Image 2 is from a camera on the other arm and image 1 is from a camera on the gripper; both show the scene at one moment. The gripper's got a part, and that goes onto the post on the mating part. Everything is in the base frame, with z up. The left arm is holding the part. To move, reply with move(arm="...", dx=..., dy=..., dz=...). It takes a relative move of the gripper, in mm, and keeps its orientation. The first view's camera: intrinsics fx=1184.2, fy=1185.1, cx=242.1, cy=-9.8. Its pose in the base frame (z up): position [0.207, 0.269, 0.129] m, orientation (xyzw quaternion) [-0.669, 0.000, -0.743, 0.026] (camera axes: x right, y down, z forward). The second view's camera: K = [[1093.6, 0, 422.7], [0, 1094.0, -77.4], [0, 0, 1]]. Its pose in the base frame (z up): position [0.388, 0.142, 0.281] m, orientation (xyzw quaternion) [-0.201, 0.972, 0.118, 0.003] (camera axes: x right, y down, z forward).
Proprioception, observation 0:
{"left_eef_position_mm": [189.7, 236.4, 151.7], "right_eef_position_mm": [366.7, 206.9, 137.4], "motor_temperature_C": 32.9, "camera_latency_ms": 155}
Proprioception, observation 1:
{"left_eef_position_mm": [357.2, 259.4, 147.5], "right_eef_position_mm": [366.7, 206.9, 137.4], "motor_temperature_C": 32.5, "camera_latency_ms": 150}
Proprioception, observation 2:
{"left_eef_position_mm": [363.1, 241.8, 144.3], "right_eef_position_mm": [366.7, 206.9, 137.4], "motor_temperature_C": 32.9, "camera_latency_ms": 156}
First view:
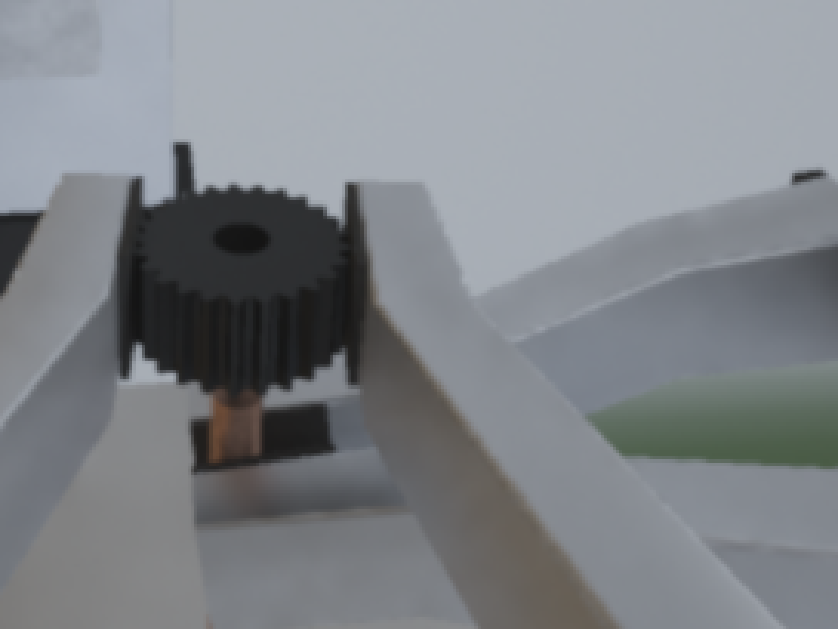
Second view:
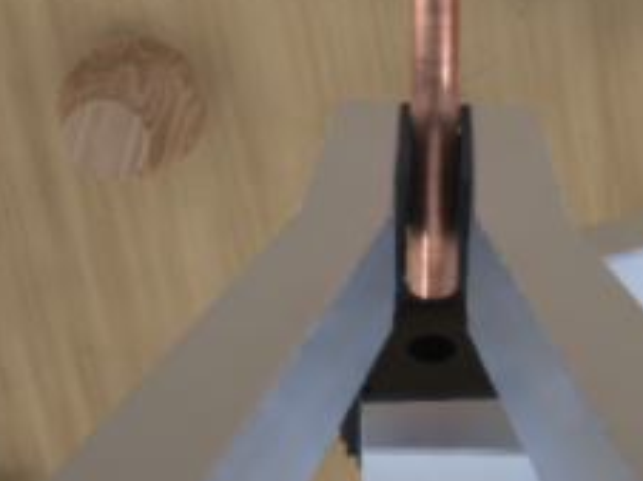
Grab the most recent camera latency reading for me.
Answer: 156 ms
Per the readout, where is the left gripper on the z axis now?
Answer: 144.3 mm
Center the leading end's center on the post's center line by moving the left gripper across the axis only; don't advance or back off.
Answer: move(arm="left", dx=0.0, dy=0.0, dz=0.0)
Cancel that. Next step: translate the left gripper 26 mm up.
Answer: move(arm="left", dx=0.0, dy=0.0, dz=26.0)
